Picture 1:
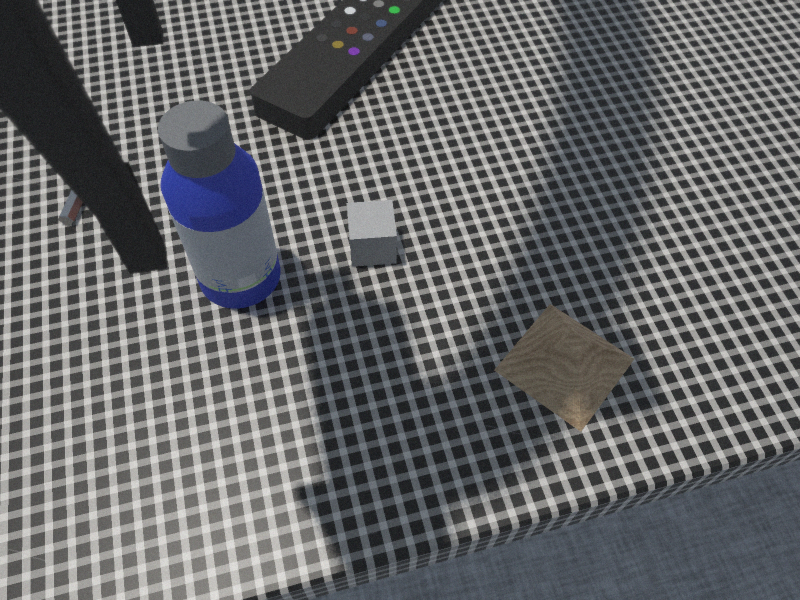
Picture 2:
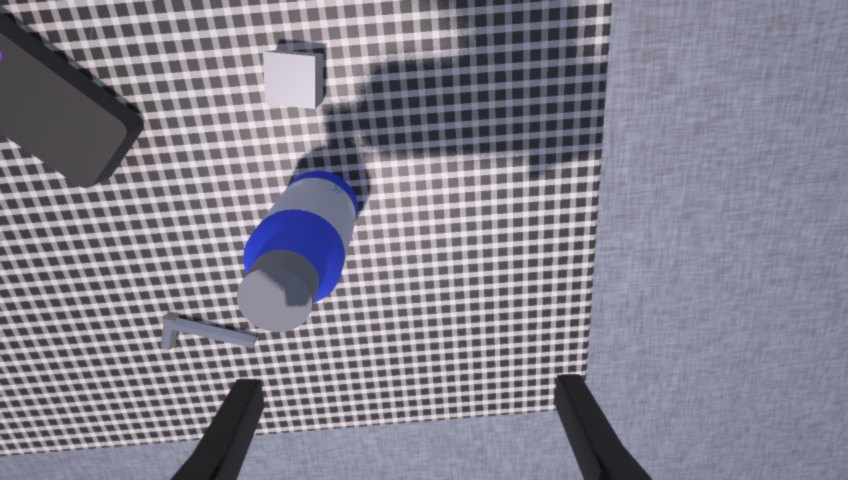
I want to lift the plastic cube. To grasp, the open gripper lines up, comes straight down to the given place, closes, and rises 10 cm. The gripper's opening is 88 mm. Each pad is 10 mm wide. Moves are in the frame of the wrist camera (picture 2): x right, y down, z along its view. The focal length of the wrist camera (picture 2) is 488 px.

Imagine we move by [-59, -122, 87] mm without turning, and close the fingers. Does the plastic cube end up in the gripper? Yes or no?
Yes
